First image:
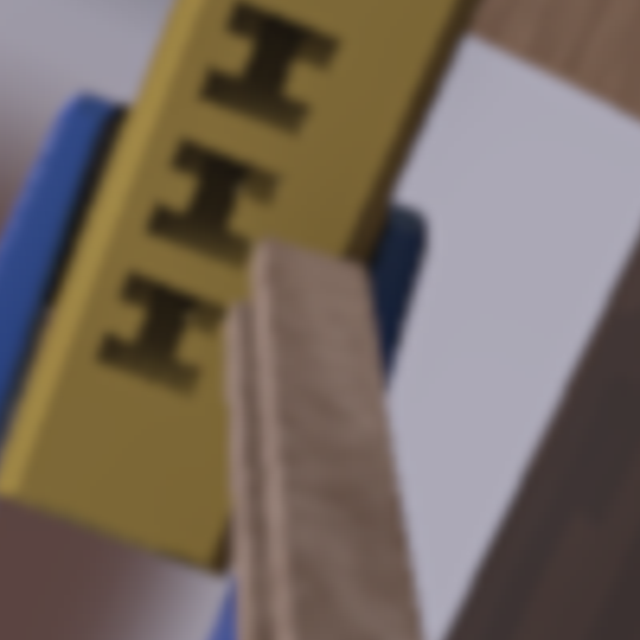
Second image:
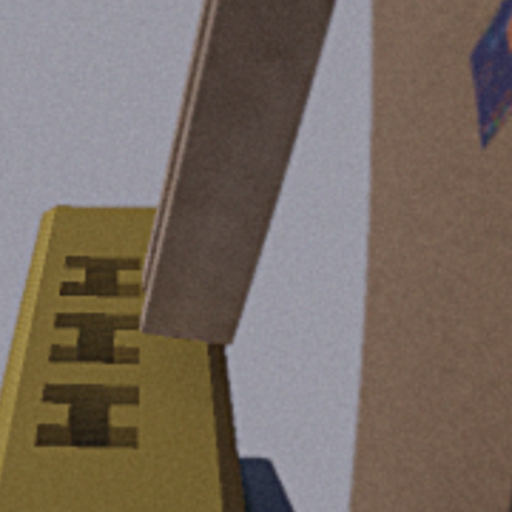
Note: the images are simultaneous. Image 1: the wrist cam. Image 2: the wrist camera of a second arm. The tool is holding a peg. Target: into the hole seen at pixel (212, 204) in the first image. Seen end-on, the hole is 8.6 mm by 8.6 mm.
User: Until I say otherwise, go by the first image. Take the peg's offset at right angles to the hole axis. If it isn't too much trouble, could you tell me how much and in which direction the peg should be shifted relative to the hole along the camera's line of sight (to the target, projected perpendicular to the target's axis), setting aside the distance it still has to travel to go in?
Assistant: 3.7 mm toward the camera
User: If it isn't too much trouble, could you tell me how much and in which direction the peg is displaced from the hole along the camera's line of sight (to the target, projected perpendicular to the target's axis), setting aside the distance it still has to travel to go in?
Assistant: 3.7 mm away from the camera
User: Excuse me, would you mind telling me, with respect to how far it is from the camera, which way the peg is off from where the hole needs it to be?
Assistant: Too far from the camera
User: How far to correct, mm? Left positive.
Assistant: 8.0 mm
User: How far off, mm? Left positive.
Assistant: -8.0 mm
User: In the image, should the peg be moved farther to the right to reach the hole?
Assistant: No
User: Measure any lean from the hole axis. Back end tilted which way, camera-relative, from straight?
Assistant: Away from the camera.
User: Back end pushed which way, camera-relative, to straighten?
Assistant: Toward the camera.
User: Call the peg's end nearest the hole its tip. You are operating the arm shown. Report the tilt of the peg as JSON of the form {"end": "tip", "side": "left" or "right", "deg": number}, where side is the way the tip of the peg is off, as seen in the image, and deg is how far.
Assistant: {"end": "tip", "side": "left", "deg": 9}
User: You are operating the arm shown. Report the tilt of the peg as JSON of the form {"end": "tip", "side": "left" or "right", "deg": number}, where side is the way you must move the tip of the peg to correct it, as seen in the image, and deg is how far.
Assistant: {"end": "tip", "side": "right", "deg": 9}
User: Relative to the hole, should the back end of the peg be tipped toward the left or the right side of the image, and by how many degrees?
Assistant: Toward the left side, 9 degrees
